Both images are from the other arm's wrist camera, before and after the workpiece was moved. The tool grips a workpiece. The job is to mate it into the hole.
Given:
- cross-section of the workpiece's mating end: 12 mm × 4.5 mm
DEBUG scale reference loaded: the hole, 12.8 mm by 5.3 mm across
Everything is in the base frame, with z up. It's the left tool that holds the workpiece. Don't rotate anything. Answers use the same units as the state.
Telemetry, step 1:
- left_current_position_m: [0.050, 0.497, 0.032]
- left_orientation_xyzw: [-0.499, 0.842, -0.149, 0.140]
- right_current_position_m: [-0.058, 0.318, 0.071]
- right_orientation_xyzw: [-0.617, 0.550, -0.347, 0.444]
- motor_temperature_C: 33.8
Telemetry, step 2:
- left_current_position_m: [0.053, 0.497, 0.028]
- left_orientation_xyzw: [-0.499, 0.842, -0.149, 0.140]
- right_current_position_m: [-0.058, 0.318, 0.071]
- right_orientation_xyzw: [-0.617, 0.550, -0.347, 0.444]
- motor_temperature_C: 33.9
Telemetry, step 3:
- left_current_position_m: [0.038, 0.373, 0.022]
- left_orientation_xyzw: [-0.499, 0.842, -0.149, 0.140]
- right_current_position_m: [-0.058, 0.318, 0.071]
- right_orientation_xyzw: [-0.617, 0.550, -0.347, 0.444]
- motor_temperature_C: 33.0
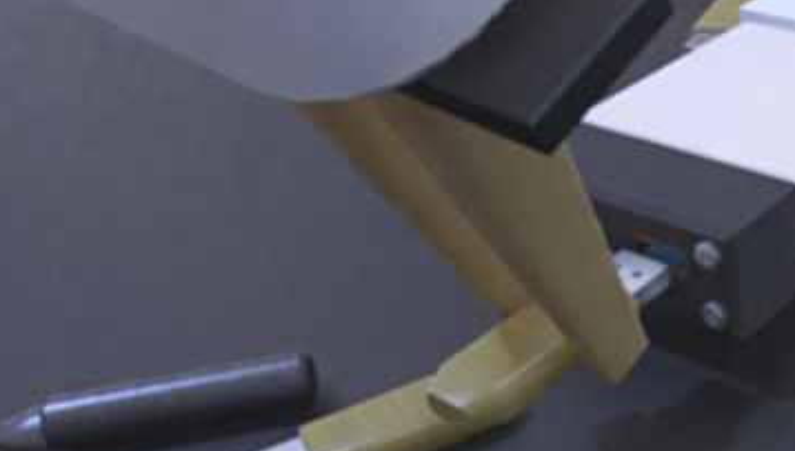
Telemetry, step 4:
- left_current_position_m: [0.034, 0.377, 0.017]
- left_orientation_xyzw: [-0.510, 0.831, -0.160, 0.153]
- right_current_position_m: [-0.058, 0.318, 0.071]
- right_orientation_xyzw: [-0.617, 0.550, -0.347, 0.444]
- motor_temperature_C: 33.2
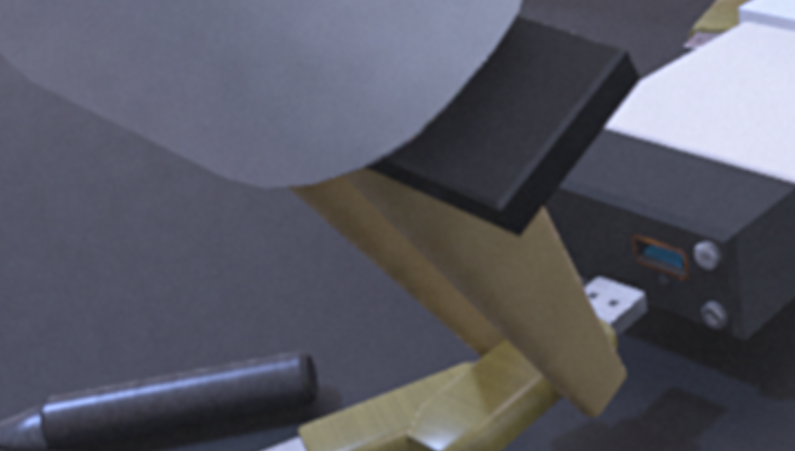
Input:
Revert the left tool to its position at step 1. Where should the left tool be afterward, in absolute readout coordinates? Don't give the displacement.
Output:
[0.050, 0.497, 0.032]
